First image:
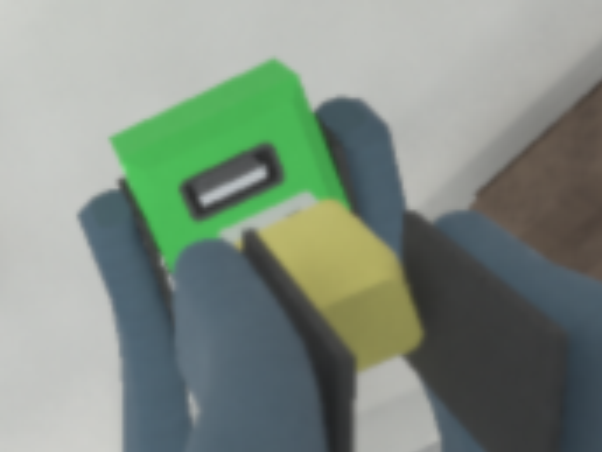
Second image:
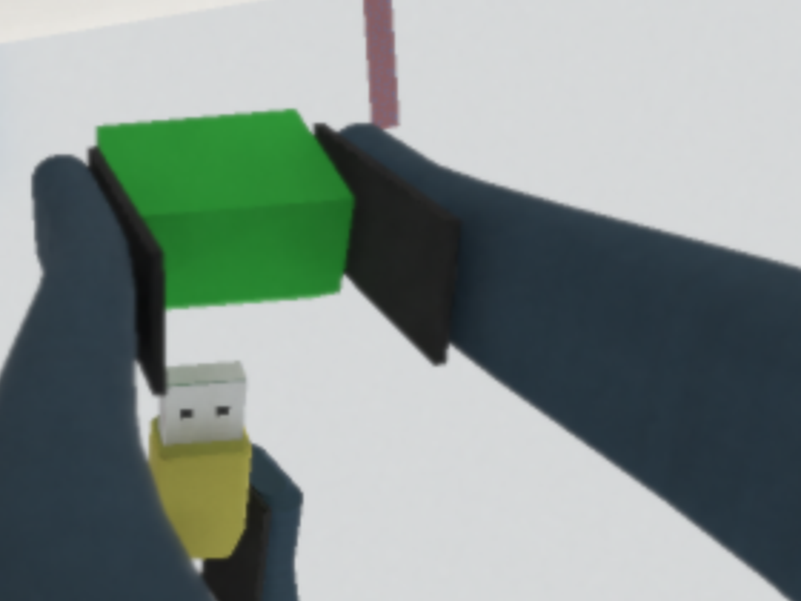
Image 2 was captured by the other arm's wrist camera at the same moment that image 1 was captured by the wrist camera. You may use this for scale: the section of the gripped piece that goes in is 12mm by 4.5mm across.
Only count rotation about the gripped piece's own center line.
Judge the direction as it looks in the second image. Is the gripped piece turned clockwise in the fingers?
Yes
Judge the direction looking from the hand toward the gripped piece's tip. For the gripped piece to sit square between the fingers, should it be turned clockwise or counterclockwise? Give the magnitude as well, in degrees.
20° clockwise
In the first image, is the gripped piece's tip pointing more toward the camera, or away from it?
Away
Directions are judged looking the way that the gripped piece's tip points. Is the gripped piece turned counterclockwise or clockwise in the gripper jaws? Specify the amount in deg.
20° counterclockwise
